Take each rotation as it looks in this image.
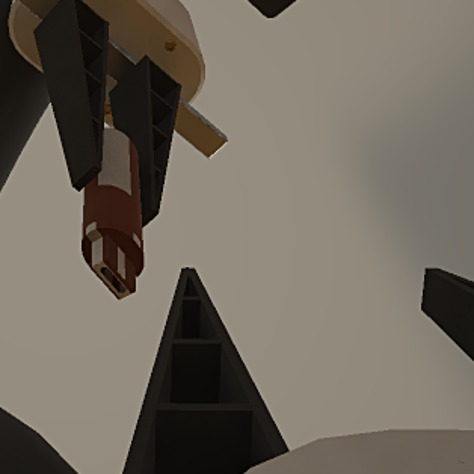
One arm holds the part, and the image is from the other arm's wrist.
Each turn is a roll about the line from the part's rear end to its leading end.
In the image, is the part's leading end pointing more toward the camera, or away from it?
Toward
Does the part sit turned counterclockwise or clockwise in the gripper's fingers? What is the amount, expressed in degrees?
Clockwise, 13.5 degrees
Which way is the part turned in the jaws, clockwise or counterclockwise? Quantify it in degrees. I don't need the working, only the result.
Clockwise, 13.5 degrees
